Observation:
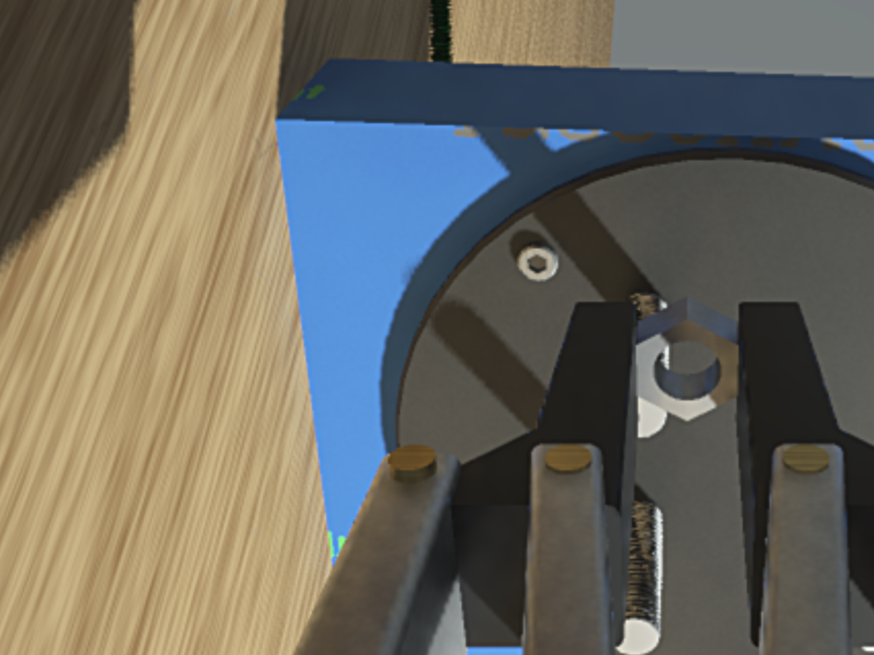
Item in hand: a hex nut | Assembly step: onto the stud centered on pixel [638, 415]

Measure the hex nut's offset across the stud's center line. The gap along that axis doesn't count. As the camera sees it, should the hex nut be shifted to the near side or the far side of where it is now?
the far side
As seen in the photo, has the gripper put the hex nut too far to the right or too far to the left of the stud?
It has put it too far to the right.
